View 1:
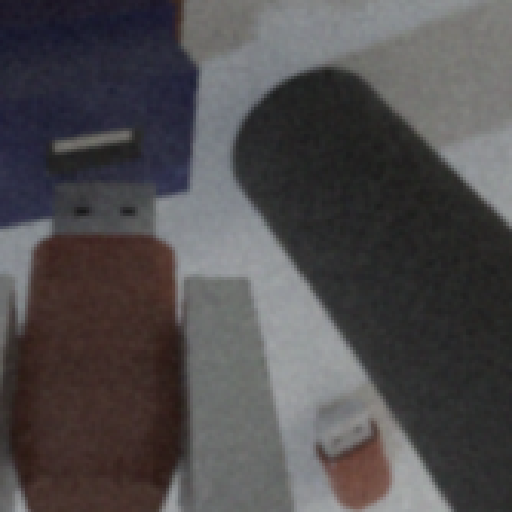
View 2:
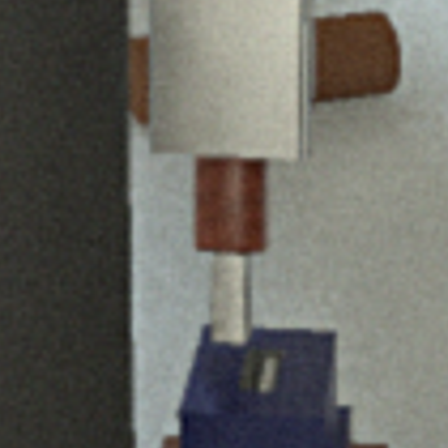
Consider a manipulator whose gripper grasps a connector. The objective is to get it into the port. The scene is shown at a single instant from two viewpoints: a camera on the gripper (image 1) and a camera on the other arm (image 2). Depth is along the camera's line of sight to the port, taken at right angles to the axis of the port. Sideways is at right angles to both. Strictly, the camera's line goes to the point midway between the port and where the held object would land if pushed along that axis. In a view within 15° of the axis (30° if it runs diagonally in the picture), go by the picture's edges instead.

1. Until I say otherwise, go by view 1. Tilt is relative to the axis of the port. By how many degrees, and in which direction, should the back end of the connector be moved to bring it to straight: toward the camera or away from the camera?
8°, away from the camera
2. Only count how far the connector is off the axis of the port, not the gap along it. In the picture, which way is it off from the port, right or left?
left
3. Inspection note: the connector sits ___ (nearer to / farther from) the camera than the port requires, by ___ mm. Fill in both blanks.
Farther from, 4 mm
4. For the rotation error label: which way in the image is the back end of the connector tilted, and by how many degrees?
Left, 19°
